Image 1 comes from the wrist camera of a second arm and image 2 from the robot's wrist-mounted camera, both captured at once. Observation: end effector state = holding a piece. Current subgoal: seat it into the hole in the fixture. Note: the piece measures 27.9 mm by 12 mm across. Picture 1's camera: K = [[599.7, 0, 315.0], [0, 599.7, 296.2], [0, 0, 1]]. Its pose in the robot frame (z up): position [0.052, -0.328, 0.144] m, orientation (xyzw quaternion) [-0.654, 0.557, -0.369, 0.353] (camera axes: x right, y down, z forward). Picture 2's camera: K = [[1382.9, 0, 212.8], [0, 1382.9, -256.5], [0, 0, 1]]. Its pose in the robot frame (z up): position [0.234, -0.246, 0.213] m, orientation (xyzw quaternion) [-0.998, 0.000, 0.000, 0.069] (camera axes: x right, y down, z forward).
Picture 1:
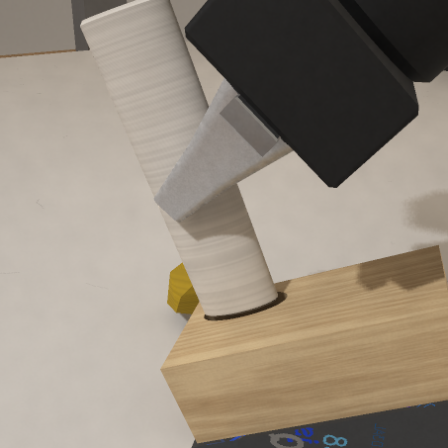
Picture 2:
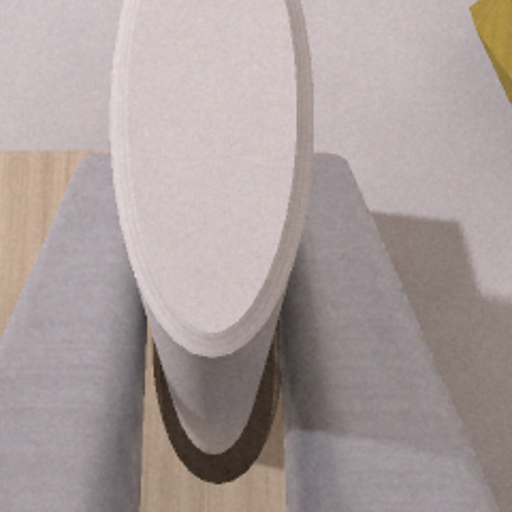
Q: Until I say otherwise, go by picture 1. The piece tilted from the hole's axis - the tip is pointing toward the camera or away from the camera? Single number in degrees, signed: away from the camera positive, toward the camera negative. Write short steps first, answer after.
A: Tip at [242, 306]
50 mm back along its center line: [188, 173]
If it were straight, that would be at [187, 173]
The difference has a component of 0.1 px toward the camera
At about 0.57 px/mm, that's 0.1 / 0.57 = 0.2 mm
Its back end leans asin(0.2 / 50) = 0° that way
Answer: 0
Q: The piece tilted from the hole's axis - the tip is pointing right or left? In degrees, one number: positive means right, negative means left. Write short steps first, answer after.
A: Tip at [242, 306]
50 mm back along its center line: [188, 173]
If it were straight, that would be at [187, 173]
The difference has a component of 0.7 px right
At about 3.16 px/mm, that's 0.7 / 3.16 = 0.2 mm
Its back end leans asin(0.2 / 50) = 0° that way
Answer: 0
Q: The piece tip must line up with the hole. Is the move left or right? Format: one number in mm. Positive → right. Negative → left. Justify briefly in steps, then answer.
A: Tip at [242, 306], hole at [245, 306]
Gap along the axis ≈ 0.2 mm
Pushed straight in, it lands at [242, 307]
Its miss has a component of 3.2 px left
Scale that way ≈ 2.84 px/mm
Offset = 3.2 / 2.84 = 1.1 mm
Answer: 1.1
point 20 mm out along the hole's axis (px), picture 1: [224, 256]
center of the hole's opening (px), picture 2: [218, 334]
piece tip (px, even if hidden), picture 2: [213, 325]
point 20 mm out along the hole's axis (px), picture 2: [218, 309]
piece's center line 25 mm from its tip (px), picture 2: [213, 293]
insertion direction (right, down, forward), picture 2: [0.00, 0.50, 0.86]
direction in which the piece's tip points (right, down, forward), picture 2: [0.00, 0.50, 0.87]
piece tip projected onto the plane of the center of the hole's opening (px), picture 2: [213, 325]
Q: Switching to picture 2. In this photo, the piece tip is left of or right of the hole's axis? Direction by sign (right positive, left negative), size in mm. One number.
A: -0.5
